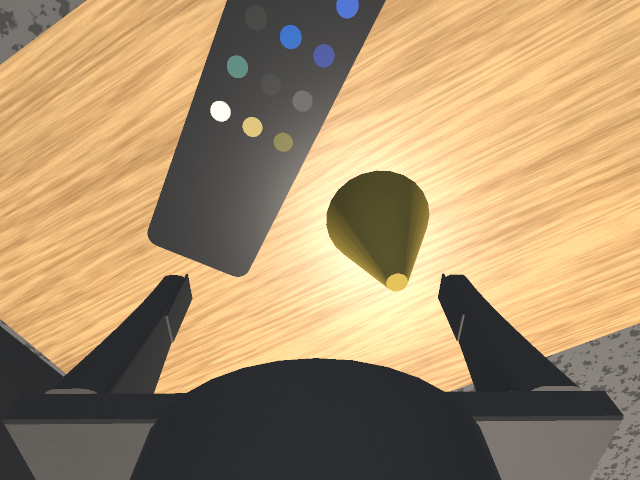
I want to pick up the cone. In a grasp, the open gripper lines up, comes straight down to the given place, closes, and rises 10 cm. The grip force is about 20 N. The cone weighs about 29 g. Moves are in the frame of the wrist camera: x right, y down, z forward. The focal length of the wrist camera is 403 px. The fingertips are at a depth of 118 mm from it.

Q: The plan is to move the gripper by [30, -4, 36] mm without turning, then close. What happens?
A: It's held firmly, and lifts cleanly.

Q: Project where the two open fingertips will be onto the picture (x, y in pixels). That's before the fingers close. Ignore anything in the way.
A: [298, 263] and [489, 263]

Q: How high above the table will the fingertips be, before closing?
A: 33 mm
